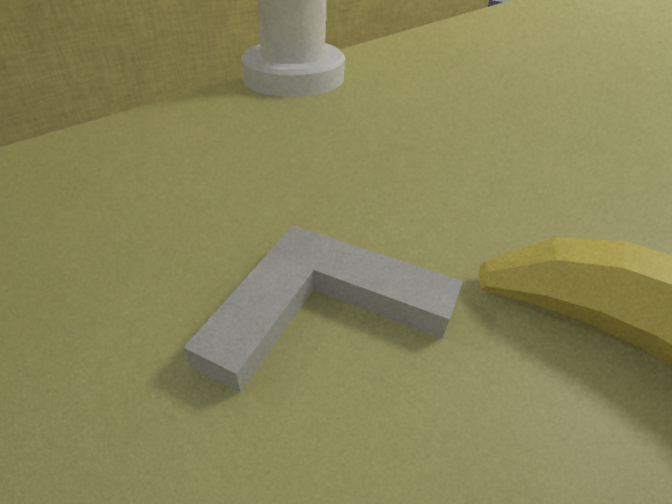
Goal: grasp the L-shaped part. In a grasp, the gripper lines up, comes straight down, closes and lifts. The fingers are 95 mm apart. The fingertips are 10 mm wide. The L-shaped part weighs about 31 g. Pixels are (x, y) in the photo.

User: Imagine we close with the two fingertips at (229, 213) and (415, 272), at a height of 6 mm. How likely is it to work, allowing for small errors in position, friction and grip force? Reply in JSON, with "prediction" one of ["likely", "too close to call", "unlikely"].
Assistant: {"prediction": "unlikely"}
